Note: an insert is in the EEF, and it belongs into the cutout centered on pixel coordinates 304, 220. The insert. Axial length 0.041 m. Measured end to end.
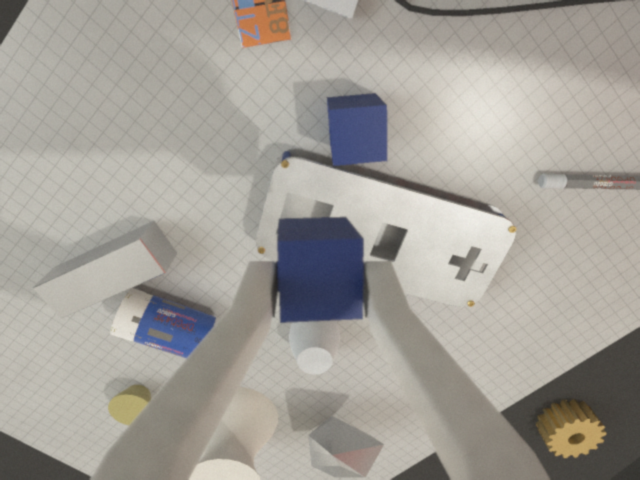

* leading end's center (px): x=313, y=250
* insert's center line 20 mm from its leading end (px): x=316, y=263
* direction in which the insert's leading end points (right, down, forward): [-0.08, -0.23, 0.97]
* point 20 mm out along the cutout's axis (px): x=303, y=234
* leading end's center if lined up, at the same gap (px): x=302, y=289
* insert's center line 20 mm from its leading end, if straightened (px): x=313, y=274
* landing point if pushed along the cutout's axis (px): x=312, y=189
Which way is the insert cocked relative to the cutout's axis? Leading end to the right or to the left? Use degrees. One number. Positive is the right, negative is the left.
-3.2
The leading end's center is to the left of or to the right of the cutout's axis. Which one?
right
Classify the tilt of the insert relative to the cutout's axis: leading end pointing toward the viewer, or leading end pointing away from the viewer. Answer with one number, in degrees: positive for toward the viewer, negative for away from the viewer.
-13.7
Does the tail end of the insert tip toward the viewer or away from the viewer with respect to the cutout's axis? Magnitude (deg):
13.7° toward
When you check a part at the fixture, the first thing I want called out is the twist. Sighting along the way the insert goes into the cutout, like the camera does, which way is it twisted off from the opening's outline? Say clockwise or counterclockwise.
counterclockwise
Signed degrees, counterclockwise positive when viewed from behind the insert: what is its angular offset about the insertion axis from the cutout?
+17.0
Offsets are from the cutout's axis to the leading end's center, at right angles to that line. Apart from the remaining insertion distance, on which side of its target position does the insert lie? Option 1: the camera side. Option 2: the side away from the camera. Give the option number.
1
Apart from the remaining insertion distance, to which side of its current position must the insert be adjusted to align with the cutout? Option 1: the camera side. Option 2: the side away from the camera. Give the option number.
2
